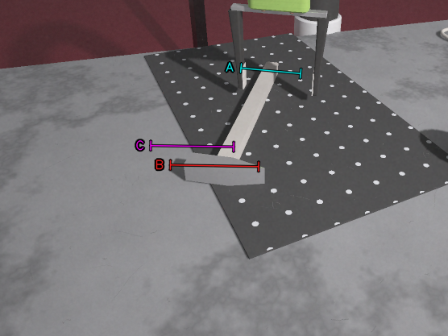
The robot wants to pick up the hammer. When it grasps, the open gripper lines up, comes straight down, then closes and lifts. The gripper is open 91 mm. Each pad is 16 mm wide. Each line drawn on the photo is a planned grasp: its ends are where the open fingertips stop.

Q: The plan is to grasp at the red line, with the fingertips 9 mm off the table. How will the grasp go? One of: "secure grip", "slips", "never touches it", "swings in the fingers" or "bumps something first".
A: secure grip
